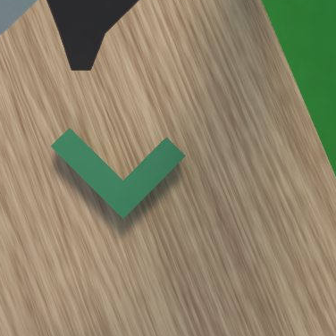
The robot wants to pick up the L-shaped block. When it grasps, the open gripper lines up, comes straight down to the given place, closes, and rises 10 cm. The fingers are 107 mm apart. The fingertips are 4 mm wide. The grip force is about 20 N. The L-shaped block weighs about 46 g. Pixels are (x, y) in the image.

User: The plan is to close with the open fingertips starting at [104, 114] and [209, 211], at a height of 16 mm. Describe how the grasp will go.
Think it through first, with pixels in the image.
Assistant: Way in: clear.
The fingers overlap it by 6 mm from their tips.
Width at the pads: 19 mm
Once gripped, the pads press on it head-on.
Weight: about 46 g
Center of mass: [117, 171], 30 mm horizontally from the middle of where it's gripped
The pads can hold that.
Answer: It's held firmly, and lifts cleanly.
